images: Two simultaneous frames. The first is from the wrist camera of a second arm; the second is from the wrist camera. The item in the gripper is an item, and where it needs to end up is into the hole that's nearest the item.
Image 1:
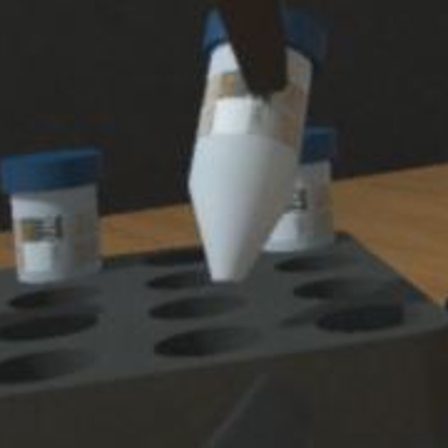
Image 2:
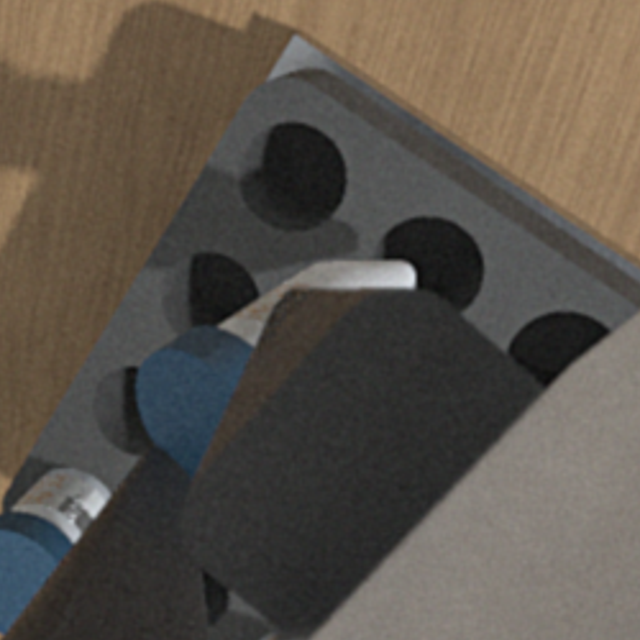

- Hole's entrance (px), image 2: (426, 270)
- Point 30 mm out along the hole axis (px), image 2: (415, 309)
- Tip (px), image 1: (226, 283)
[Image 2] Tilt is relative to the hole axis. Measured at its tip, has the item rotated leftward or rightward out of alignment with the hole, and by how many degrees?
Rightward, 22°
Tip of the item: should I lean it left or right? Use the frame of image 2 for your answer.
Left.
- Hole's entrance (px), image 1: (209, 341)
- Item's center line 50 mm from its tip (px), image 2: (257, 382)
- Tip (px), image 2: (402, 274)
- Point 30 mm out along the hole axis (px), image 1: (199, 213)
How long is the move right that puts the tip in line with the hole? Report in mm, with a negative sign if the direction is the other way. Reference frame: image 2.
4.8
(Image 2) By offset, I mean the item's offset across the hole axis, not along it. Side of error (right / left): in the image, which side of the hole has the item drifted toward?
Left
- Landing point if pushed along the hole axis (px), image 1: (231, 337)
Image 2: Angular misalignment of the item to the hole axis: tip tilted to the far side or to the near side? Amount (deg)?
Near side, 19°
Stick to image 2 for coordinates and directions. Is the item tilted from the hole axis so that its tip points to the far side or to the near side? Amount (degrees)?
Near side, 19°
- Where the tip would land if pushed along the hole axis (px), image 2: (408, 259)
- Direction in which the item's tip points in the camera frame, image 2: [0.65, -0.42, 0.64]
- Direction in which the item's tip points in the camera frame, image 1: [-0.07, 0.91, -0.42]
